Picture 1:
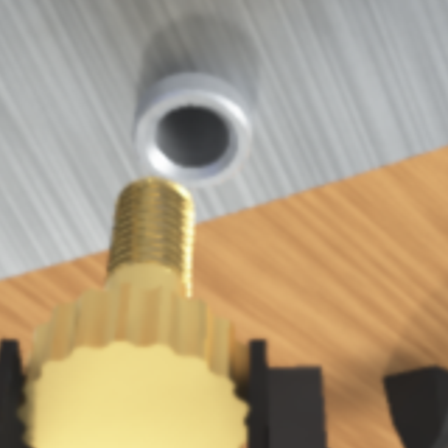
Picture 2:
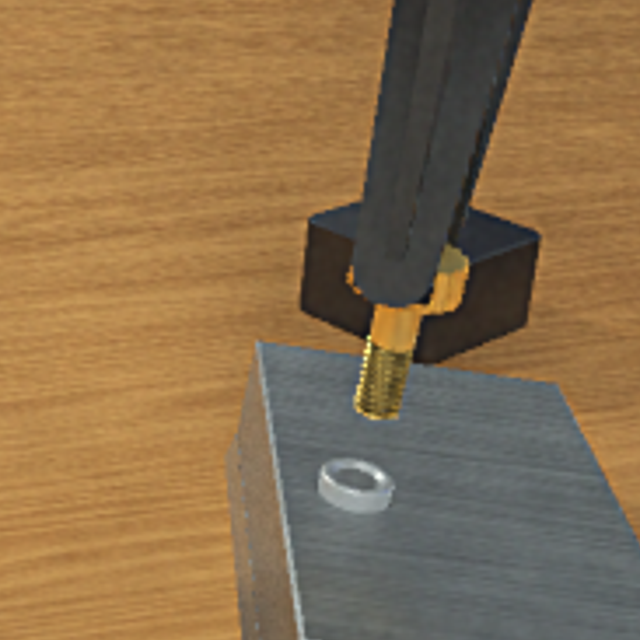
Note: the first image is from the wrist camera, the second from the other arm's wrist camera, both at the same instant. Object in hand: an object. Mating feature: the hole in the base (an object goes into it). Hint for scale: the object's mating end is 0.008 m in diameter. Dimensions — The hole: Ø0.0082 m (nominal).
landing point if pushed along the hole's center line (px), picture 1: [161, 141]
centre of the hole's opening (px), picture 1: [191, 142]
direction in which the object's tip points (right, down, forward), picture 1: [0.00, -0.43, 0.90]
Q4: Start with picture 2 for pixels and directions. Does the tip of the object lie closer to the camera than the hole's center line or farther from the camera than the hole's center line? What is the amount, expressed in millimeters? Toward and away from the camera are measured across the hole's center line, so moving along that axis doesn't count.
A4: farther, 3 mm
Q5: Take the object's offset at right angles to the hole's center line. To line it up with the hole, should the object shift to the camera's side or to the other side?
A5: the camera's side
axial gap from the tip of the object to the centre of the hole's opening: 12 mm
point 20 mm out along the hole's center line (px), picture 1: [182, 260]
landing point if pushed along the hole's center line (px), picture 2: [362, 467]
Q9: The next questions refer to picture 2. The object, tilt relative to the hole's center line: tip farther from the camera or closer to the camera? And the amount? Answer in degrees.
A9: 0°
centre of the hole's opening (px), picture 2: [357, 475]
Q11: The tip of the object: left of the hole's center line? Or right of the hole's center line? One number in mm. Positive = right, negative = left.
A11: 0
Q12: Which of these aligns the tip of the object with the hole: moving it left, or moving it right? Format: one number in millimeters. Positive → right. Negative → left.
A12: 0
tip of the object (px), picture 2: [375, 410]
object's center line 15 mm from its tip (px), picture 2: [393, 333]
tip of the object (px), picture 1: [154, 206]
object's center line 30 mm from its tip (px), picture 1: [134, 423]
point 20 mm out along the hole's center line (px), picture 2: [381, 373]
